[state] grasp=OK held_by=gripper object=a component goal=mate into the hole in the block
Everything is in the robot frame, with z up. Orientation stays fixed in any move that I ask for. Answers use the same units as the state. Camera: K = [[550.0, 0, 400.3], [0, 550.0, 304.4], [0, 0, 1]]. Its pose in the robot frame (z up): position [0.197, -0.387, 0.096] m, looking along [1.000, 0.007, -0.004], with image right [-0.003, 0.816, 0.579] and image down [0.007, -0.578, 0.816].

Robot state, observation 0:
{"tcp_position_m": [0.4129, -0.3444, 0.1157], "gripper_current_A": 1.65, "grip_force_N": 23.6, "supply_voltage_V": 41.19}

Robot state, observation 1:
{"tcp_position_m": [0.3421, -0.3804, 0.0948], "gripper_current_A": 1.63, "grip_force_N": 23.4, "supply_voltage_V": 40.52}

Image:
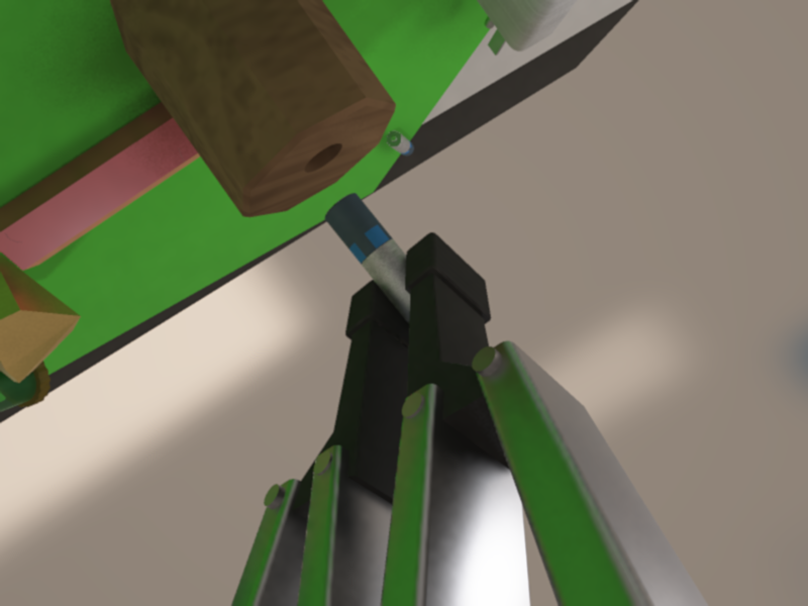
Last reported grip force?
23.4 N

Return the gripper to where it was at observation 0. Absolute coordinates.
[0.4129, -0.3444, 0.1157]

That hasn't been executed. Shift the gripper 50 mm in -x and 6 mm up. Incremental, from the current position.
[-0.0500, 0.0000, 0.0060]

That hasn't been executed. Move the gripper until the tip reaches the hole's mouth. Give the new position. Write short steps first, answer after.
Now at [0.3421, -0.3804, 0.0948]
Move by [-0.0030, 0.0035, -0.0114]
x: 0.3421 - 0.0030 = 0.3391
y: -0.3804 + 0.0035 = -0.3769
z: 0.0948 - 0.0114 = 0.0834
So: [0.3391, -0.3769, 0.0834]
